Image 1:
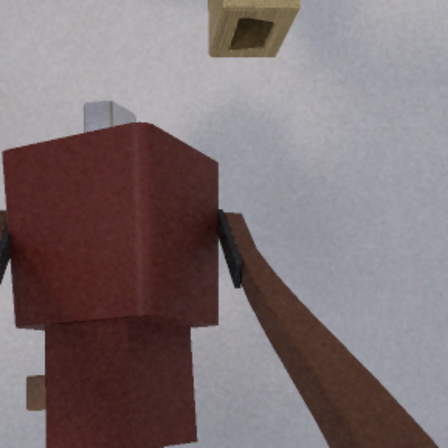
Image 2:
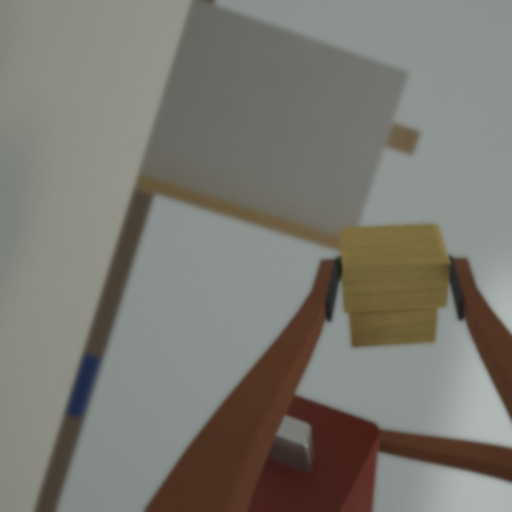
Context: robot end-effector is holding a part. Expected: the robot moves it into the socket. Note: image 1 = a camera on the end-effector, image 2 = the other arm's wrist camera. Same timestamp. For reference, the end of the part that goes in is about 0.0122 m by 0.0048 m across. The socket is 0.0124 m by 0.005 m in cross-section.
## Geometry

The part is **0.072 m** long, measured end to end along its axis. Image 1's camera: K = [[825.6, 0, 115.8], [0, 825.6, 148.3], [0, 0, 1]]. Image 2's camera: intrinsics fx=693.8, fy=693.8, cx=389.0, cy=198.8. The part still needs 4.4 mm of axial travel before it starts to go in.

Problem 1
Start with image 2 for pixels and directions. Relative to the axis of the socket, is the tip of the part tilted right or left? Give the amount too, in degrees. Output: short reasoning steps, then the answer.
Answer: Tip at (284, 426)
20 mm back along its center line: (293, 487)
If it were straight, that would be at (289, 491)
The difference has a component of 3.3 px right
At about 4.84 px/mm, that's 3.3 / 4.84 = 0.7 mm
Its back end leans asin(0.7 / 20) = 2° that way, so its tip points left
Answer: Left, 2 degrees
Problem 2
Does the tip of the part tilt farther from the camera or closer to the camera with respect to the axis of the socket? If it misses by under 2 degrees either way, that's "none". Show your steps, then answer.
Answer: Tip at (284, 426)
20 mm back along its center line: (293, 487)
If it were straight, that would be at (289, 491)
The difference has a component of 4.3 px farther from the camera
At about 4.22 px/mm, that's 4.3 / 4.22 = 1.0 mm
Its back end leans asin(1.0 / 20) = 3° that way, so its tip points closer to the camera
Answer: Closer
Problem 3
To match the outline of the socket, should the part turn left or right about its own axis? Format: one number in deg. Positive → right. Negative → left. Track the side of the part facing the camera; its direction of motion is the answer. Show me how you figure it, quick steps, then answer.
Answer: Across its tip, its midline runs from (258, 416) to (309, 435)
Matched to the socket, that would run from (254, 428) to (313, 423)
So it's rolled about 29° left
Answer: 29
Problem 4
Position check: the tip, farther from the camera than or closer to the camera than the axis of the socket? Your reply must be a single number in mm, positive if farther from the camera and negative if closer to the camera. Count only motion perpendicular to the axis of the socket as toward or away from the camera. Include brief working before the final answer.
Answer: Image 2: tip at (284, 426), socket at (390, 329)
Image 1: tip at (112, 110), socket at (251, 35)
Let g be the gap along the axis, d the offset away from image 2's camera, and s the offset to the right in image 2
s ≈ -22.2 mm
In image 2 it looks 18.8 mm out along the axis: 0.74 g - 0.67 d - 0.07 s = 18.8
In image 1 it looks -24.0 mm across the axis (right is positive): 0.99 d + 0.14 s = -24.0
Solving: g = 4.2 mm, d = -21.1 mm
Answer: -21.1
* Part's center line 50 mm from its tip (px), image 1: (124, 415)
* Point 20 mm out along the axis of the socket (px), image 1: (255, 168)
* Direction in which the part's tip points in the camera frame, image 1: [-0.04, -0.96, 0.29]
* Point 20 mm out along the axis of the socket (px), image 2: (388, 394)
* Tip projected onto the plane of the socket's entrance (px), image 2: (282, 410)
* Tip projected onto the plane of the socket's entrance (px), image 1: (112, 86)
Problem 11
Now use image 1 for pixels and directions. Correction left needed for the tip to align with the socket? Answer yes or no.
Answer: No
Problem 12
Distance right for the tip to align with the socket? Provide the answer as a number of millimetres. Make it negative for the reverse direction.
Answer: 22.1
